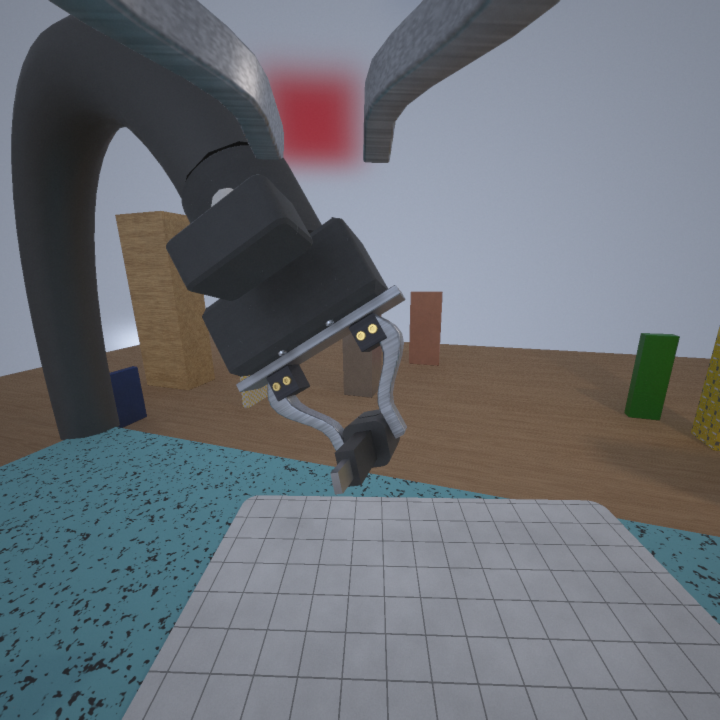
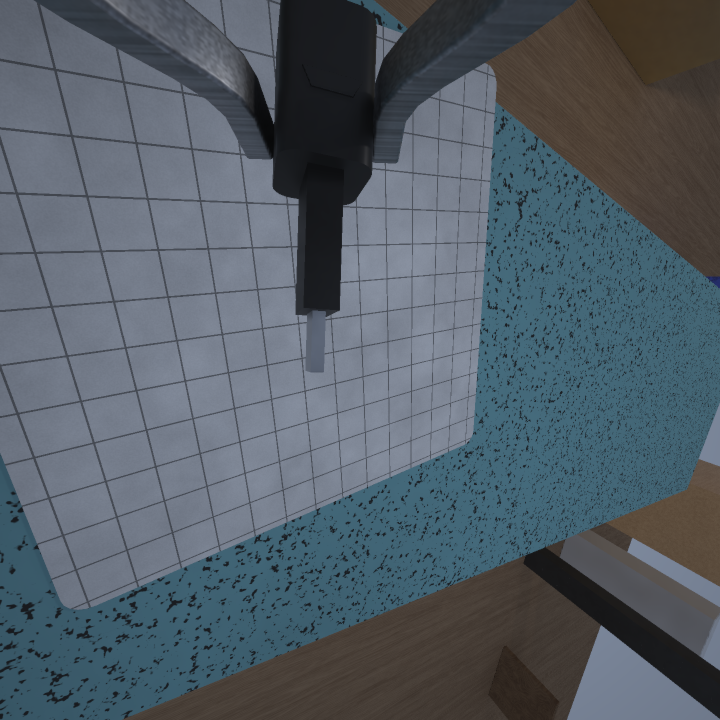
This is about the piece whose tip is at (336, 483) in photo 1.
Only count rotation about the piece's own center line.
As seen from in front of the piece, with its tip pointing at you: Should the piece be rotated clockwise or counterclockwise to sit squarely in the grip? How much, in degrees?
17° counterclockwise
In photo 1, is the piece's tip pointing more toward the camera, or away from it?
toward
